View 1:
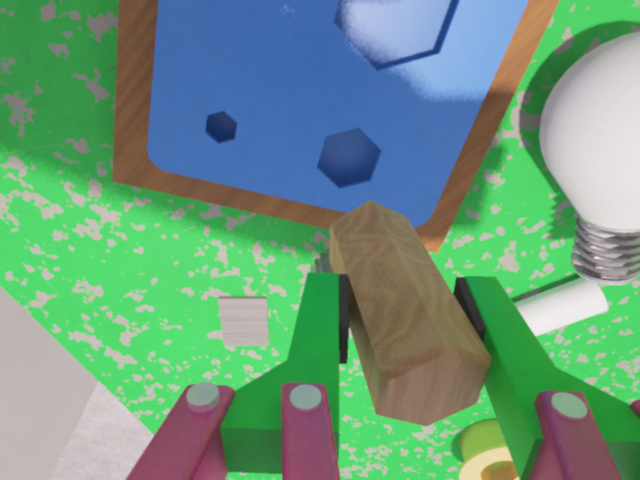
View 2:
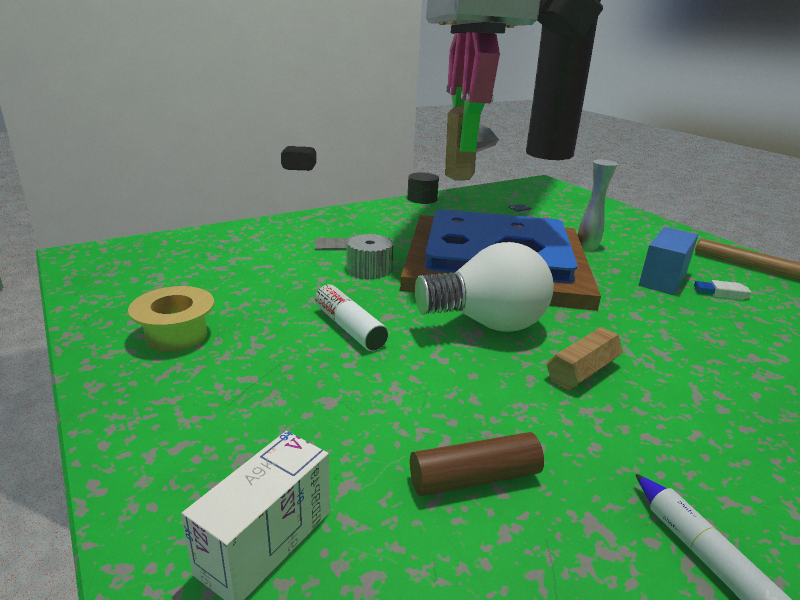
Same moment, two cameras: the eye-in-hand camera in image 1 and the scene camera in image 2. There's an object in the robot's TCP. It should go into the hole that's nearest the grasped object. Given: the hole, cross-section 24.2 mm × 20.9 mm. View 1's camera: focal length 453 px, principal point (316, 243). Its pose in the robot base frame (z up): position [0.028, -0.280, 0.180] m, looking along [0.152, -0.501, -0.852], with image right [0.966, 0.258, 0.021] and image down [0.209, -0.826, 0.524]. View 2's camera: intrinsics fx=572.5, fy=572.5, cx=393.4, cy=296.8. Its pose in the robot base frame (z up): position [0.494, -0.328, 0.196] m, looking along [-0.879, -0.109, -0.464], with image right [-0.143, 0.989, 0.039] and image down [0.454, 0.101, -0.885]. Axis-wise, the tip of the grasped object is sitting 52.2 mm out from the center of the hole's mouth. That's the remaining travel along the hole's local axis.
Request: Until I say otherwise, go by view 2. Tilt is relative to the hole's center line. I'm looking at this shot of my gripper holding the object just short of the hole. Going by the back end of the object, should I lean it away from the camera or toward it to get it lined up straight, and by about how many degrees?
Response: Away from the camera, 8°
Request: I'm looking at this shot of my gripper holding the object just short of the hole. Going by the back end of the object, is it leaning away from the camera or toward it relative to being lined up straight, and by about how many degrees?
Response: Toward the camera, 8°
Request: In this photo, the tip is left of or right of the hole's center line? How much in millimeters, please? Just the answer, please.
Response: Left, 1.1 mm
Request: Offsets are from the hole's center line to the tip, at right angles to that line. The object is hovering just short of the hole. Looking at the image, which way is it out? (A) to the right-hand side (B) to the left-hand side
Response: B
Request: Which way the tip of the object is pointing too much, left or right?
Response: It points too much to the right.
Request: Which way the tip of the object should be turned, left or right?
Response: It should be turned to the left.
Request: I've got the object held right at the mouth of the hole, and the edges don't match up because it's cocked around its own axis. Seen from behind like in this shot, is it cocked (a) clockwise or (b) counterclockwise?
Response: b
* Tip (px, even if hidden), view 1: (366, 235)
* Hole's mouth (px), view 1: (348, 159)
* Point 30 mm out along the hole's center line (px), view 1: (357, 195)
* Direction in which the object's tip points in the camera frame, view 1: [-0.16, -0.57, 0.81]
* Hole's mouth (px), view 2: (455, 238)
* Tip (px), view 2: (459, 175)
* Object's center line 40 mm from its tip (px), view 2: (462, 124)
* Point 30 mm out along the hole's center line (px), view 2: (458, 203)
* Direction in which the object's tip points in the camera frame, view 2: [0.01, 0.81, 0.58]
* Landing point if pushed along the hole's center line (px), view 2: (453, 239)
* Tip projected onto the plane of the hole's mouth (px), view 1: (349, 162)
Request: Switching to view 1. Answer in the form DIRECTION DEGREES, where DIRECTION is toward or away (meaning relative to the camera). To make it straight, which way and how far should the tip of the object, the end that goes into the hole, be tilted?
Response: away 6
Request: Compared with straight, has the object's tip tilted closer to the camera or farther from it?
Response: Closer to the camera.
